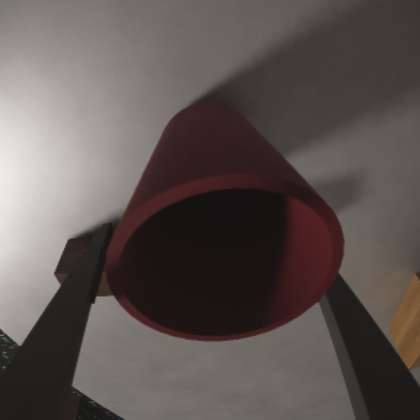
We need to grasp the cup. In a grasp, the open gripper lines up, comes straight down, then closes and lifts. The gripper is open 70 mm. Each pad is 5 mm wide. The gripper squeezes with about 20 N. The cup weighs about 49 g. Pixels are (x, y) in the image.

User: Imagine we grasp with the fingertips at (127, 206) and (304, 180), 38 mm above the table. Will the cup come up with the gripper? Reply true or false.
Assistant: true
